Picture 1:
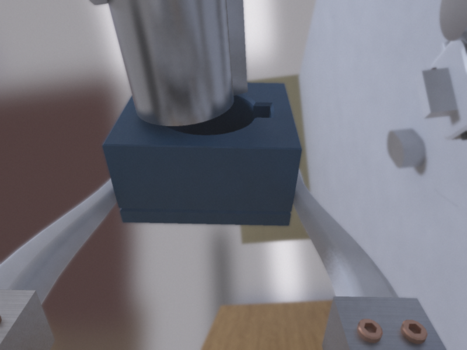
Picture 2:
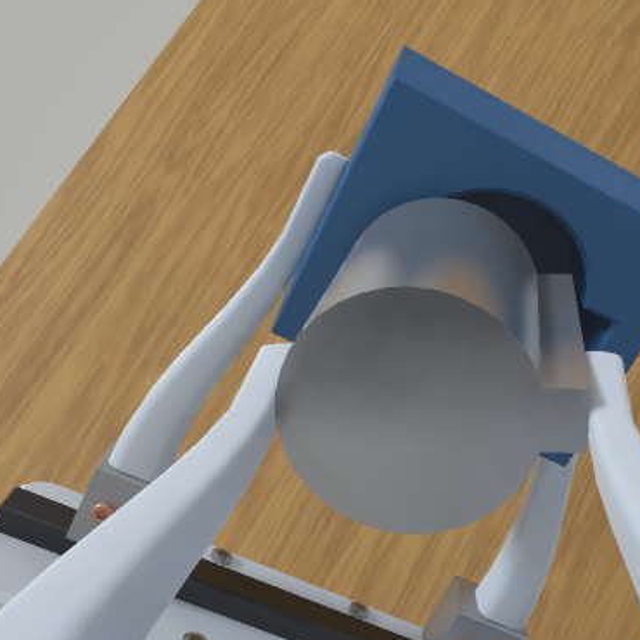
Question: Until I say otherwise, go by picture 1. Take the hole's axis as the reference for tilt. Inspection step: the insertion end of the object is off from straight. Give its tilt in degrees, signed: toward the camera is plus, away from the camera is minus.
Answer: 3°
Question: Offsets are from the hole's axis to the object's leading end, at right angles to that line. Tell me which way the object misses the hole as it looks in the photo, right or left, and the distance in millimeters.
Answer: Left, 7.6 millimeters
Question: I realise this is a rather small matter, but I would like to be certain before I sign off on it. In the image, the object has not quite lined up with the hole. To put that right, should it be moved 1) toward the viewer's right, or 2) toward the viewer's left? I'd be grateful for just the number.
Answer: 1
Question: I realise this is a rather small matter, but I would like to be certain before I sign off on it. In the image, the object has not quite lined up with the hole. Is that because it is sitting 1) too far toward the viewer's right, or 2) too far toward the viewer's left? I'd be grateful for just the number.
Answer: 2
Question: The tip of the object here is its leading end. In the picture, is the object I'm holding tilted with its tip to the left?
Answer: No
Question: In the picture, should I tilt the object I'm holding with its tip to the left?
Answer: Yes
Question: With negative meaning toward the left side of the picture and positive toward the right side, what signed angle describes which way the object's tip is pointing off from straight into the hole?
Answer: +5°
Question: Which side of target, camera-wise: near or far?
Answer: Near.
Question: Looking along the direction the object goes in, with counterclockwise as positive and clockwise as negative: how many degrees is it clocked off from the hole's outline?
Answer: 28°
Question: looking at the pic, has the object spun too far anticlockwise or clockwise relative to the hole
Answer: anticlockwise
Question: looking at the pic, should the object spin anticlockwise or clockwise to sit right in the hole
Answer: clockwise
